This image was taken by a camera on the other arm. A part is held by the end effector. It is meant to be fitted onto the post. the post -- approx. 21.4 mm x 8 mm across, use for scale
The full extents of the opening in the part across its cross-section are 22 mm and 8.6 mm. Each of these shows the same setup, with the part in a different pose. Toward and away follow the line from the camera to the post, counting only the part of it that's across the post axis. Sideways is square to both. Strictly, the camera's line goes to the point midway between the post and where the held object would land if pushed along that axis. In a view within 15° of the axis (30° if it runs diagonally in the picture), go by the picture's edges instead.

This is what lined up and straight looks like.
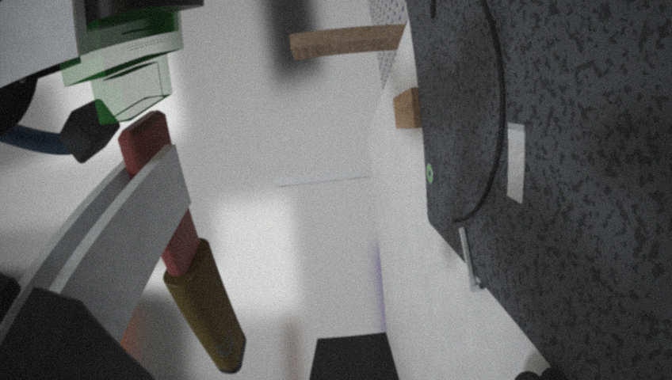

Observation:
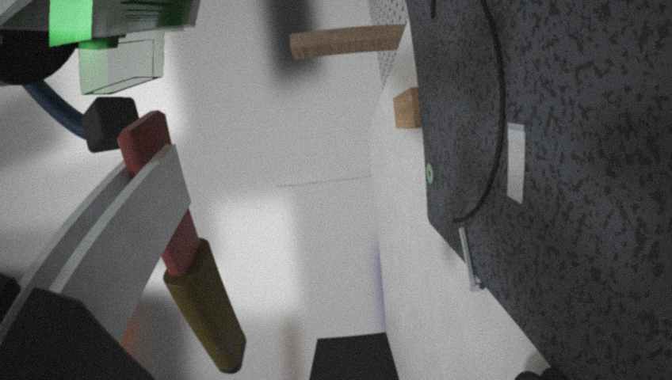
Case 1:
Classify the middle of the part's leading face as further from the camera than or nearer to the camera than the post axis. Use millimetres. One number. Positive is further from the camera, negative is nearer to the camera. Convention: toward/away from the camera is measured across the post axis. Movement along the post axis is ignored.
-4.4

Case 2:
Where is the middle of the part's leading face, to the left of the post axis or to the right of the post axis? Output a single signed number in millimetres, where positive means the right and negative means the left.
-2.8

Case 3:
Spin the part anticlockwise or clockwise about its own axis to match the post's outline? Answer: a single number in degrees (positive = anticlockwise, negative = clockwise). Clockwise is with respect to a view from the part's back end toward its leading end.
2
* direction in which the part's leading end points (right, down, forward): [-0.14, 0.87, 0.47]

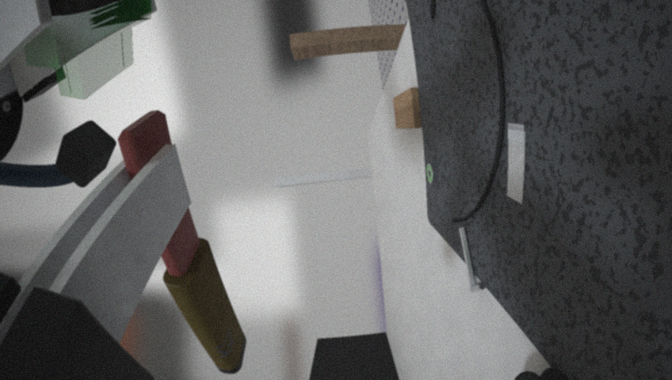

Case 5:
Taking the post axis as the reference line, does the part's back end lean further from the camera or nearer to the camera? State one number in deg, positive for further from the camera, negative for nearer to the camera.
-18

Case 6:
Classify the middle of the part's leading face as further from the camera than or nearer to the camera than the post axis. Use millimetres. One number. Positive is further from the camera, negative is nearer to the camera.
9.9

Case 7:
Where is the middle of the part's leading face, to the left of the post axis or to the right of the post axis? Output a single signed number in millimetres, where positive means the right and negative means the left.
-11.0

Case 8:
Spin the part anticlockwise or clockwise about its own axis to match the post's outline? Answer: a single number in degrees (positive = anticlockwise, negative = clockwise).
3
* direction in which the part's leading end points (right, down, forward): [-0.26, 0.69, 0.67]

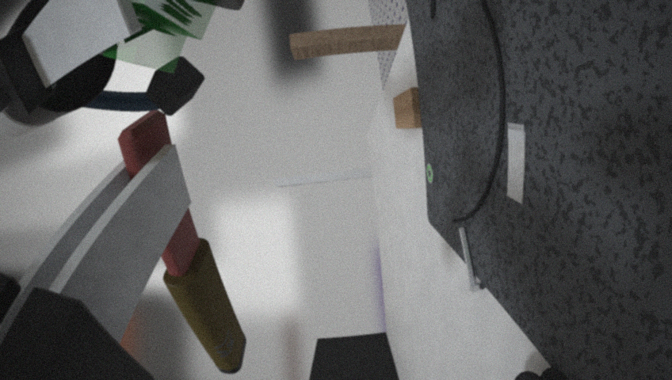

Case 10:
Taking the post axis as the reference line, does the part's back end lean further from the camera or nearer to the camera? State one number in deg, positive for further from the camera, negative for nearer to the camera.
3

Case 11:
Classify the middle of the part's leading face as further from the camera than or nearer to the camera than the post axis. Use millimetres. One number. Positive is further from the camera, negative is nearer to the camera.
0.2

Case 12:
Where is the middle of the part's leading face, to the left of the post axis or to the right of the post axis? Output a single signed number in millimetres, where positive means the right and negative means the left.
3.0

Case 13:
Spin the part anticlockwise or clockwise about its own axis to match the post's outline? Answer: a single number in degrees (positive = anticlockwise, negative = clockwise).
-2
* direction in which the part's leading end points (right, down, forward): [-0.36, 0.91, 0.20]

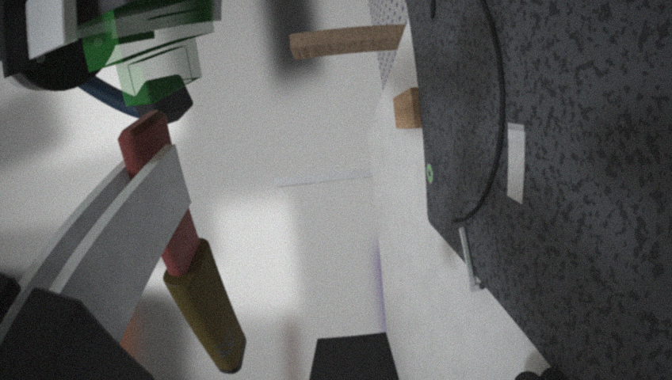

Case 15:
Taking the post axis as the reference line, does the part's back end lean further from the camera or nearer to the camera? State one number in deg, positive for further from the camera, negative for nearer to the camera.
0

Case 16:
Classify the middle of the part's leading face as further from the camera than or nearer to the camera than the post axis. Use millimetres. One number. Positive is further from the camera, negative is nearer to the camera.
2.1

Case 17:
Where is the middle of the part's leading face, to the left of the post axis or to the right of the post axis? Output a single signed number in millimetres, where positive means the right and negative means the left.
9.6

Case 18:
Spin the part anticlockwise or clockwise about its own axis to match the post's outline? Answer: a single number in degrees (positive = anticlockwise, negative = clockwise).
12
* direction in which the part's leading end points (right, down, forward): [0.03, 0.82, 0.58]

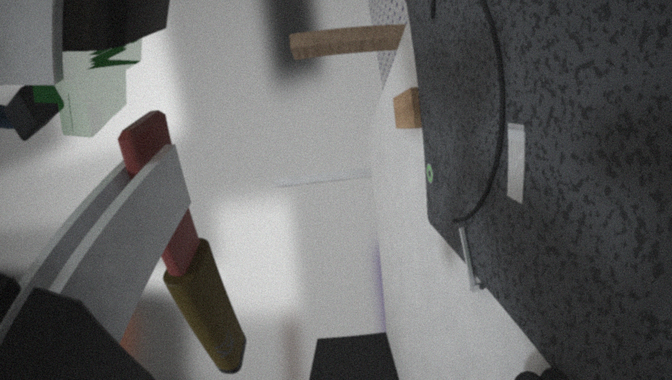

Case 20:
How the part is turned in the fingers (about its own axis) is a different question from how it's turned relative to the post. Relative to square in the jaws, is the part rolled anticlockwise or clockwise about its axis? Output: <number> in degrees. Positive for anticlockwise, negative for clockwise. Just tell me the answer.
0

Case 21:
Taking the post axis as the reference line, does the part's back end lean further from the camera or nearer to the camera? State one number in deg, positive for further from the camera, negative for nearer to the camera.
-11

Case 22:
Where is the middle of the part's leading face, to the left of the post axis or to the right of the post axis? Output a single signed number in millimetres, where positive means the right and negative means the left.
-14.4

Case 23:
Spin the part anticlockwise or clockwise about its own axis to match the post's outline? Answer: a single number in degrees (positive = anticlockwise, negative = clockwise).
-9
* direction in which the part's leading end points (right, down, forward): [-0.27, 0.79, 0.55]

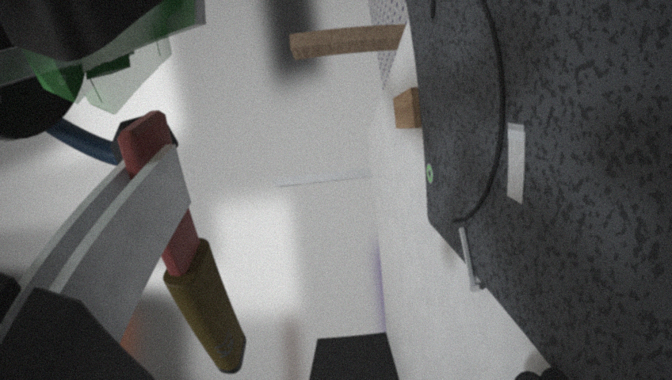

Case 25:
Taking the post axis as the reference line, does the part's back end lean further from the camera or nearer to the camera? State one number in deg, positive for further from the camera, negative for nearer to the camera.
-31

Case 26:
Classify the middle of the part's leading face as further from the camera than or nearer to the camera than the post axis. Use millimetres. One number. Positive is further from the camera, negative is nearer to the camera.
-4.6

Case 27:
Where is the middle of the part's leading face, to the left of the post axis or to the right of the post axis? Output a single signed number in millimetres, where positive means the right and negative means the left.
-0.6

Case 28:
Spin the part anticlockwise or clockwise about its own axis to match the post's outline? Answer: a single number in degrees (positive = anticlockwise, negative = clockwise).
15
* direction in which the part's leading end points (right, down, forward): [-0.22, 0.45, 0.87]

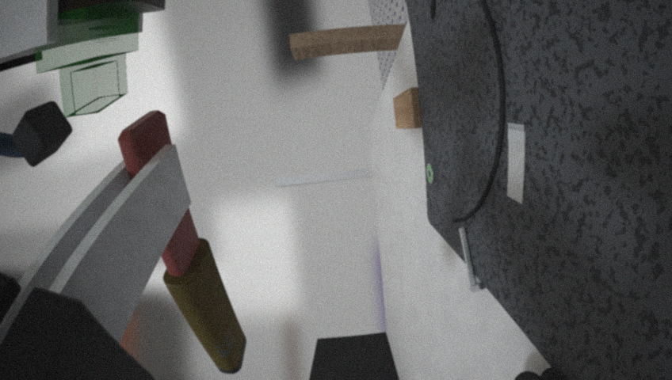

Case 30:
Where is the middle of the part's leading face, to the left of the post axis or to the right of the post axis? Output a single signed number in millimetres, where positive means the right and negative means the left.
-12.3

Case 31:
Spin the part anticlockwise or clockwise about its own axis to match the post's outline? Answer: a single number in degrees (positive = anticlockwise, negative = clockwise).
-17
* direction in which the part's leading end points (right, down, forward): [-0.11, 0.87, 0.47]
